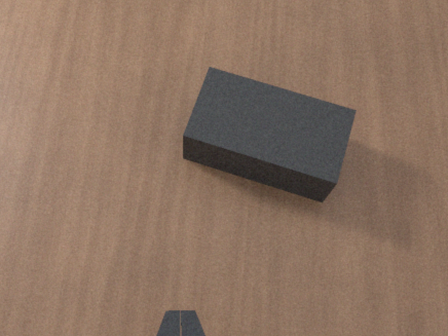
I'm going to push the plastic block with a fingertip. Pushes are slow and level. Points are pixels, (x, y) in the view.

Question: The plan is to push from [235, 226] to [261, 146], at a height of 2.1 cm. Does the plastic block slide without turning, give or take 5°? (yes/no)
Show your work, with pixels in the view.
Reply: In the view, it goes mostly up.
The center of mass is at [266, 135]. Projected to the push's height, it's at [268, 128].
The push's line passes through the center of mass.
Pushing up, through the center of mass, slides it with almost no turn.
Answer: yes
